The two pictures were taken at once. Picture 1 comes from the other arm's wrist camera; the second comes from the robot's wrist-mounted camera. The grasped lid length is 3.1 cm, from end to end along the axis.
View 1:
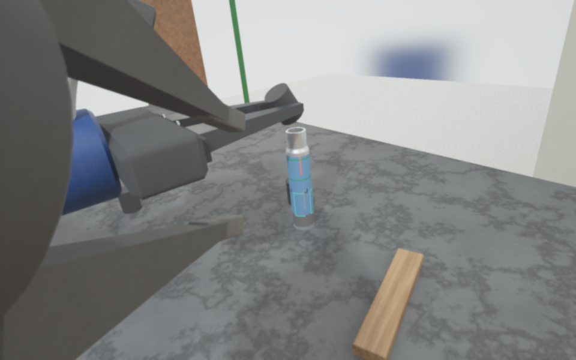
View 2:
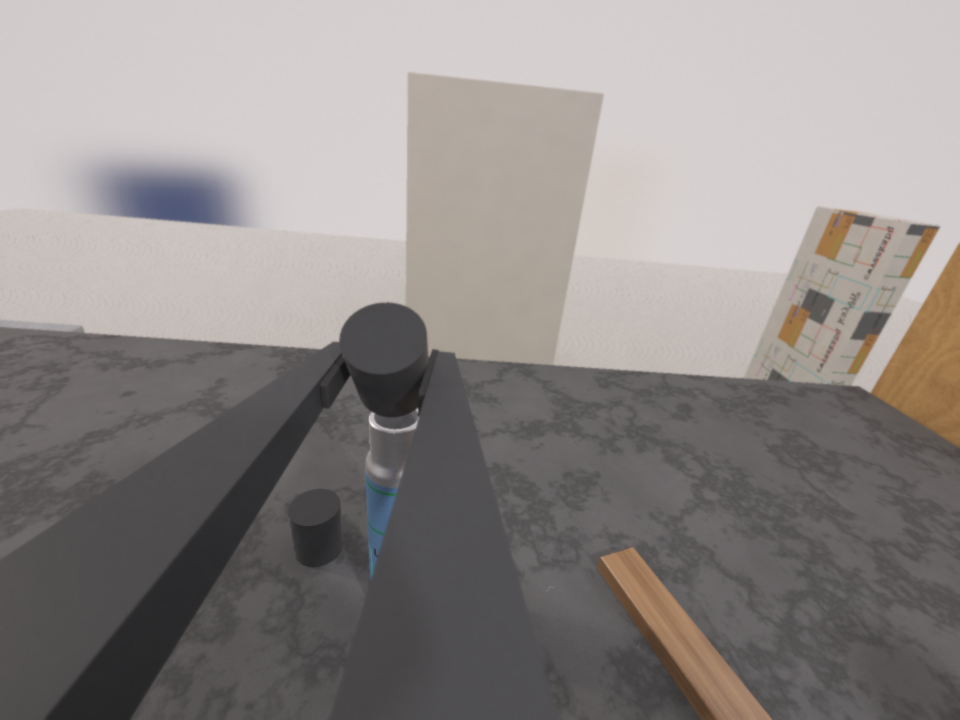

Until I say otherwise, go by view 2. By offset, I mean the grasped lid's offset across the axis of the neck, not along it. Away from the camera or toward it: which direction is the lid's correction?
Away from the camera.

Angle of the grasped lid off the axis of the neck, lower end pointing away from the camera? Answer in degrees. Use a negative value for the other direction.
+32

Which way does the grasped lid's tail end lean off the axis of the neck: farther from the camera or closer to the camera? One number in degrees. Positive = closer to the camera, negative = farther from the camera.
+32

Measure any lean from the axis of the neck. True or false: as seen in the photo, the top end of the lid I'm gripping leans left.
True

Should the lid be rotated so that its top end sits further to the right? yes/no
yes

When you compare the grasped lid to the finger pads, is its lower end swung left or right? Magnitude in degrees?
1 deg left

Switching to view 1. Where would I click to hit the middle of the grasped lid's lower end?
[292, 116]

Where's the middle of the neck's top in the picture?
[295, 130]

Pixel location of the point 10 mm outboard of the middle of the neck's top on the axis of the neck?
[294, 120]

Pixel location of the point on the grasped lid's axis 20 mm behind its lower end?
[281, 100]

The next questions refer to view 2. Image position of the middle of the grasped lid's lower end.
[394, 384]

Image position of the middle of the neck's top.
[396, 416]

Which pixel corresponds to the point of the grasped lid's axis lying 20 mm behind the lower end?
[387, 355]

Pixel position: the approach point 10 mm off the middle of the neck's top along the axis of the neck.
[396, 393]

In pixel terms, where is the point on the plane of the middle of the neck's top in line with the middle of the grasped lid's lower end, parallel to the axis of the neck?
[394, 419]

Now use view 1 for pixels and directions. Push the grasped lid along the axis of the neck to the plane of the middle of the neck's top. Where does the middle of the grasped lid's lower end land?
[293, 130]
